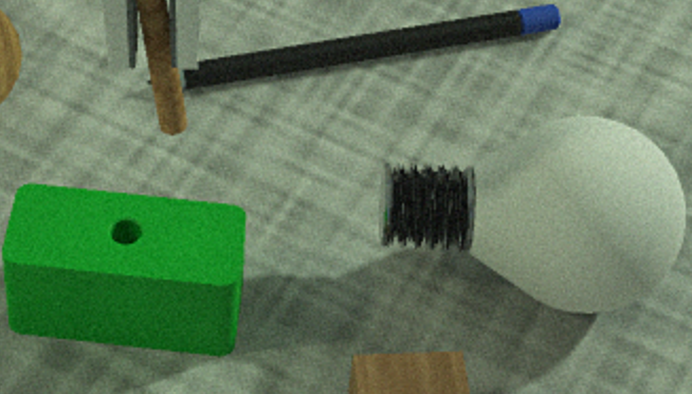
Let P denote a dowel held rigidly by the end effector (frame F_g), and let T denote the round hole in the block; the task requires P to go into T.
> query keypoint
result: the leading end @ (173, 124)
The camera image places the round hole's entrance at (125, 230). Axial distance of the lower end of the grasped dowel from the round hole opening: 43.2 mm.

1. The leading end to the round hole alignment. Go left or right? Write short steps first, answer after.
Leading end at (173, 124), round hole at (125, 230)
Gap along the axis ≈ 43.2 mm
Pushed straight in, it lands at (173, 224)
Its miss has a component of 47.3 px right
Scale that way ≈ 3.46 px/mm
Offset = 47.3 / 3.46 = 13.7 mm
Answer: left
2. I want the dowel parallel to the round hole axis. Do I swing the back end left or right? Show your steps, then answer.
Leading end at (173, 124)
30 mm back along its center line: (159, 47)
If it were straight, that would be at (173, 48)
The difference has a component of 14.2 px left
At about 3.81 px/mm, that's 14.2 / 3.81 = 3.7 mm
Its back end leans asin(3.7 / 30) = 7° that way, so its leading end points right
Answer: right
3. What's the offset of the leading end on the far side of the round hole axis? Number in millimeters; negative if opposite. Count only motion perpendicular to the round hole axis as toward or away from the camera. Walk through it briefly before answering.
Leading end at (173, 124), round hole at (125, 230)
Gap along the axis ≈ 43.2 mm
Pushed straight in, it lands at (173, 224)
Its miss has a component of 6.4 px away from the camera
Scale that way ≈ 2.72 px/mm
Offset = 6.4 / 2.72 = 2.4 mm
Answer: 2.4
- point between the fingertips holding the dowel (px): (154, 50)
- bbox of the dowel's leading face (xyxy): [159, 114, 187, 135]
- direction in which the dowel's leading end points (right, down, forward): [0.12, 0.70, 0.70]
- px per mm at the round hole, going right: 3.5
